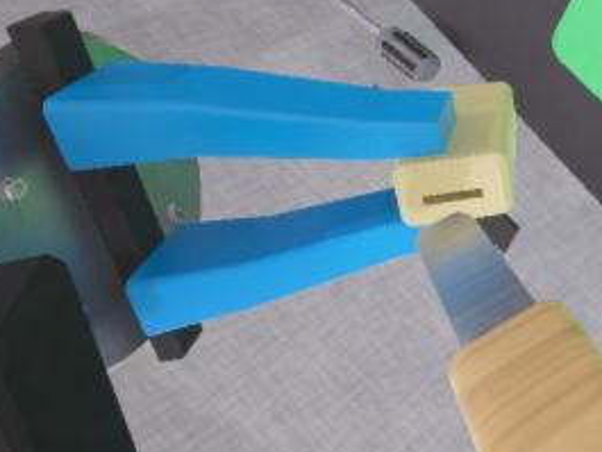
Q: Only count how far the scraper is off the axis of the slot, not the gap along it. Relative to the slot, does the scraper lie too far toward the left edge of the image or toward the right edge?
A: It lies too far toward the left edge.
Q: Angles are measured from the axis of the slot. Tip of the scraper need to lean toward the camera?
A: Yes
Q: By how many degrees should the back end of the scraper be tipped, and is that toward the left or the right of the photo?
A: 12°, toward the left.
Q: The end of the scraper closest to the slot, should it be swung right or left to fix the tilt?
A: It should be swung right.
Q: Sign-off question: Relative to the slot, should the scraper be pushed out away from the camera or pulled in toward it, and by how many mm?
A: In toward the camera, 2.6 mm
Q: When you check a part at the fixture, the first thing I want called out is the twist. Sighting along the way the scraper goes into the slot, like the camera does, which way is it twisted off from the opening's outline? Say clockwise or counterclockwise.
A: counterclockwise
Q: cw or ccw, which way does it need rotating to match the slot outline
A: cw
